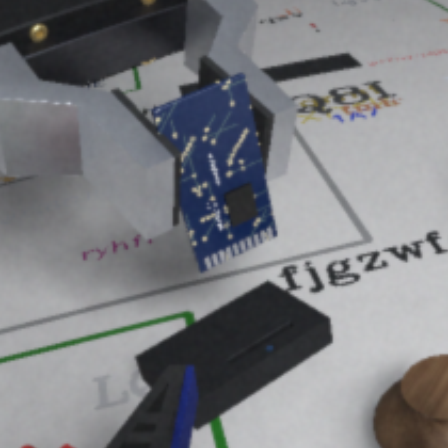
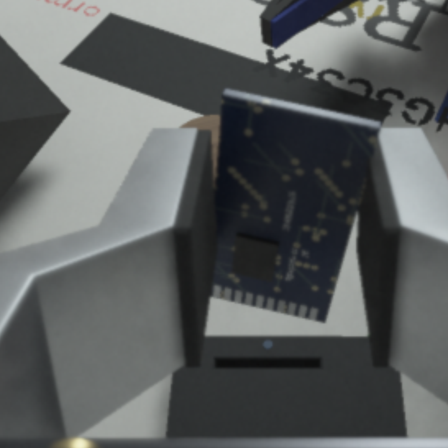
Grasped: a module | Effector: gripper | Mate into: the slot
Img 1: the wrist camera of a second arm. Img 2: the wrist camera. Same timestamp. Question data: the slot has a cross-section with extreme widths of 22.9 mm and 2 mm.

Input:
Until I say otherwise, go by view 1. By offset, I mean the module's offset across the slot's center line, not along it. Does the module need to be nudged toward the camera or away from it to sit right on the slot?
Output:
Toward it
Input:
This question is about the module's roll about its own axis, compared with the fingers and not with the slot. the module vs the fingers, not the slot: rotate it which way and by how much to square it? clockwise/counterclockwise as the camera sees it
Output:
counterclockwise, 11°
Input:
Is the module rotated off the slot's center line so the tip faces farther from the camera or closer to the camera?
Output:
Farther
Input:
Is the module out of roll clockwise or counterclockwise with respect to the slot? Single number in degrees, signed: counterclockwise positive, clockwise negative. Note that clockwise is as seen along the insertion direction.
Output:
-11
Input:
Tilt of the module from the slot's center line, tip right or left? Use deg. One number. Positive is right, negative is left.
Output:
3
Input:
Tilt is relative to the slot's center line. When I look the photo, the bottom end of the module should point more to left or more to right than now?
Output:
left
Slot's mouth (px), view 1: (260, 342)
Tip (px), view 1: (238, 253)
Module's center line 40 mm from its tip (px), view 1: (205, 121)
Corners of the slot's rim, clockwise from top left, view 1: (225, 360), (289, 321), (294, 324), (229, 364)
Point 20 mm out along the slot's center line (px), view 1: (249, 283)
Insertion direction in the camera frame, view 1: [0.10, 0.81, 0.59]
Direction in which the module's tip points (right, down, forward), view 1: [0.12, 0.71, 0.70]
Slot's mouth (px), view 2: (267, 363)
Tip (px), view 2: (266, 306)
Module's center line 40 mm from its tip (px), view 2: (294, 150)
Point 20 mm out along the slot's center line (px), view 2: (266, 318)
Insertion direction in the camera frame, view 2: [-0.01, 0.65, 0.76]
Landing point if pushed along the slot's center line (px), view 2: (268, 373)
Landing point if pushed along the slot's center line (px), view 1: (255, 339)
